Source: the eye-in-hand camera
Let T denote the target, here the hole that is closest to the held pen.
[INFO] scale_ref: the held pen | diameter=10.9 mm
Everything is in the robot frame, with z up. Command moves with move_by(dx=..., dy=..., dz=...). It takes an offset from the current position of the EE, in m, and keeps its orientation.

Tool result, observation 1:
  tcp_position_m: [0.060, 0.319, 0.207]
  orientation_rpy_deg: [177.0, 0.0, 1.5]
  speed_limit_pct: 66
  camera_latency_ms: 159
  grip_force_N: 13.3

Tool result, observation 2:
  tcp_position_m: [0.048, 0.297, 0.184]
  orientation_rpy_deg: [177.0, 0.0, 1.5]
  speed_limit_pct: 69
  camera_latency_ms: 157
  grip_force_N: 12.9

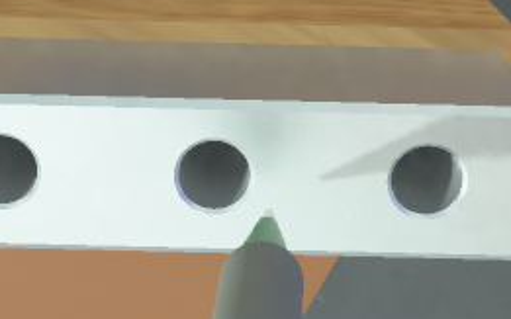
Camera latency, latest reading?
157 ms
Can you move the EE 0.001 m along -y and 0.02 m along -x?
move_by(dx=-0.020, dy=-0.001, dz=0.000)
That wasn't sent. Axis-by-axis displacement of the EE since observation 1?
[-0.012, -0.022, -0.023]
